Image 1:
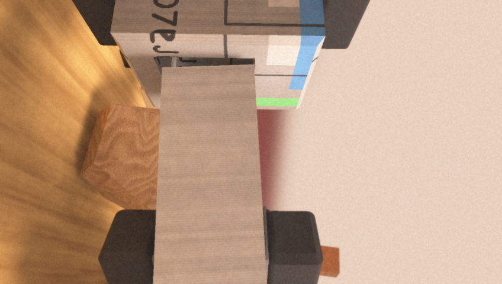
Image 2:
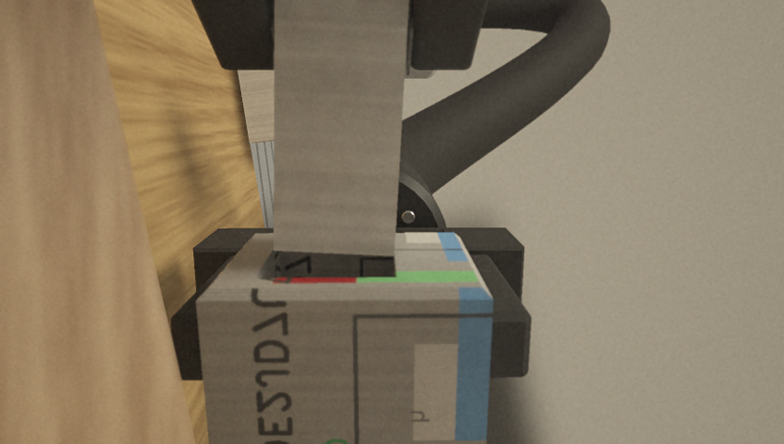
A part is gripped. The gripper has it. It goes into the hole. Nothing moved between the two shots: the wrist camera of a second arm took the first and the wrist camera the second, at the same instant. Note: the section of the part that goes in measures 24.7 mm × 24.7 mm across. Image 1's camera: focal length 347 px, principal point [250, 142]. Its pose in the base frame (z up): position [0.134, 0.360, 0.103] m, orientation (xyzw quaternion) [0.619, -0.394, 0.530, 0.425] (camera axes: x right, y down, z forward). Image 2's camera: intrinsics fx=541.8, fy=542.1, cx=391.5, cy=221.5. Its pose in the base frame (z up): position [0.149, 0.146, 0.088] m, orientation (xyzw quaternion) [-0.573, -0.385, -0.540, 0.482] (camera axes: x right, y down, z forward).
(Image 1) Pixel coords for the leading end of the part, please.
[212, 87]
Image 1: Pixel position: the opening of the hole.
[209, 82]
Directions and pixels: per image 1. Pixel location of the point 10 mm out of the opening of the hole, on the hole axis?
[207, 111]
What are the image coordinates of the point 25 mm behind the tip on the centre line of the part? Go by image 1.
[213, 167]
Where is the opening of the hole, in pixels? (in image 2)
[331, 256]
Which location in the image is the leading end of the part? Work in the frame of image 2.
[338, 237]
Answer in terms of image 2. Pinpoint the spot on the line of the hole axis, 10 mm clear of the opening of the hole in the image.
[330, 212]
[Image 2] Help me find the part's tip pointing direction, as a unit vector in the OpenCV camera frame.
[-0.05, 0.97, 0.24]
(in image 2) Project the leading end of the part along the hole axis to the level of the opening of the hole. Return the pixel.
[338, 252]
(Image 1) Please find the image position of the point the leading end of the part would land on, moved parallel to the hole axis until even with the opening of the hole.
[212, 77]
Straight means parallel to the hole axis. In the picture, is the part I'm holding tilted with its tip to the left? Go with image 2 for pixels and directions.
Yes
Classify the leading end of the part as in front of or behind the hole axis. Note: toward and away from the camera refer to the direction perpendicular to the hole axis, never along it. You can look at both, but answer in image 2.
behind
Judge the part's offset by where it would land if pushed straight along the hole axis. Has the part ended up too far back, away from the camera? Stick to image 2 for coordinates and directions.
Yes
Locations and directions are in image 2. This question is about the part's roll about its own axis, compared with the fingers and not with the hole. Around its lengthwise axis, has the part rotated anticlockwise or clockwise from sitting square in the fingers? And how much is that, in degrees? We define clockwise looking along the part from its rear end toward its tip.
0 degrees
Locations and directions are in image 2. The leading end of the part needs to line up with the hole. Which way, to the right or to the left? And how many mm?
left, 2 mm
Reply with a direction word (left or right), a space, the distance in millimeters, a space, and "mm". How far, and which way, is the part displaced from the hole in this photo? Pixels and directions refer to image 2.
right 2 mm
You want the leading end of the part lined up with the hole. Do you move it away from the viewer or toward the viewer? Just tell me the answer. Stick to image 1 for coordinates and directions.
away
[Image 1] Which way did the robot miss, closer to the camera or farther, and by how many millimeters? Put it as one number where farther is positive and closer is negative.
-3 mm
